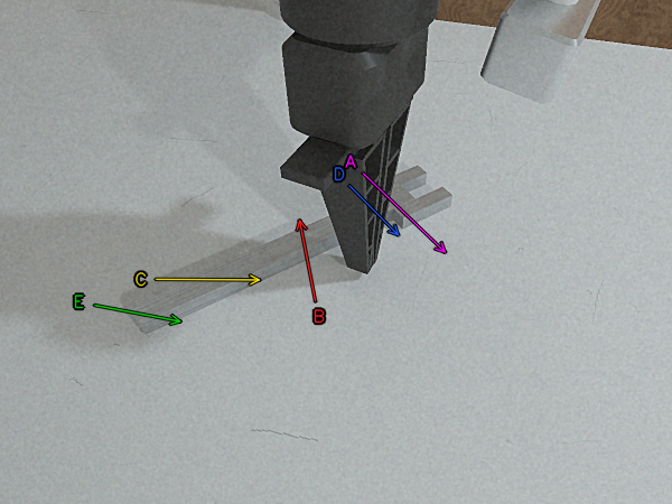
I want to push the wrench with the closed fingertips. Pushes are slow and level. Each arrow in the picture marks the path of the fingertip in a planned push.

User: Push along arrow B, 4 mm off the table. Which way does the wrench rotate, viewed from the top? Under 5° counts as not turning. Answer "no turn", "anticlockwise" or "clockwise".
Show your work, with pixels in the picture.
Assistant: The push goes from [315, 301] to [299, 220].
In the picture, it goes mostly up.
The center of mass is at [314, 239].
The push's line passes left of the center of mass.
Pushing up, left of the center of mass, turns it clockwise.
Answer: clockwise
